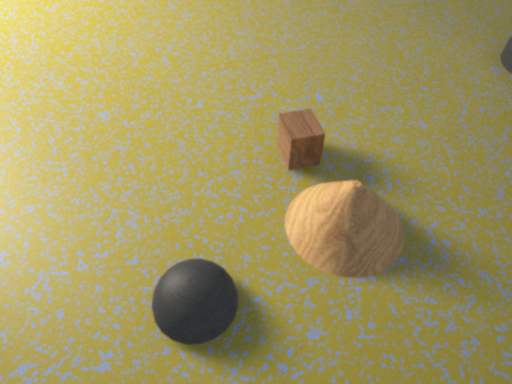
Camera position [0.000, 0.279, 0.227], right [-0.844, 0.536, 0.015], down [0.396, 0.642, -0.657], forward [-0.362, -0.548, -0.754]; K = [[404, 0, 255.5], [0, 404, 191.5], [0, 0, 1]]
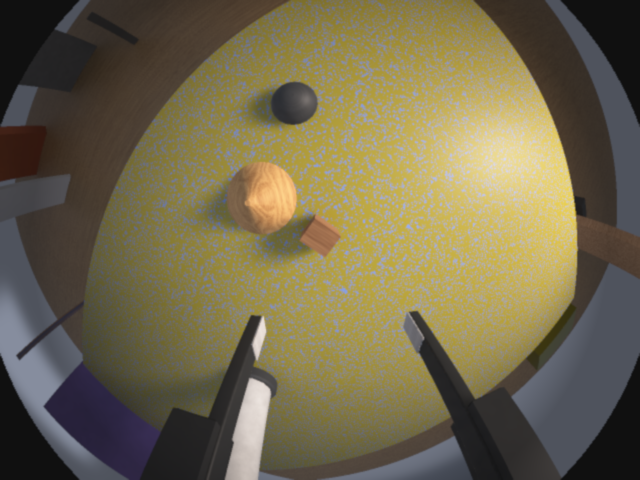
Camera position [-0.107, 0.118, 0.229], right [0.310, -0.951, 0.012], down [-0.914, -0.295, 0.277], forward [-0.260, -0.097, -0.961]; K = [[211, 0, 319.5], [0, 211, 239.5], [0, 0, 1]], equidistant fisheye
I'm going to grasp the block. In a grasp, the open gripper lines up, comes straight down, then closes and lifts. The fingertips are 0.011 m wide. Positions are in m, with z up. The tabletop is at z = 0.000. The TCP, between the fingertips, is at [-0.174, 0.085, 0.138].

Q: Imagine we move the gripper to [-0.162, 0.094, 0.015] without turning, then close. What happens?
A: It's held firmly, and lifts cleanly.
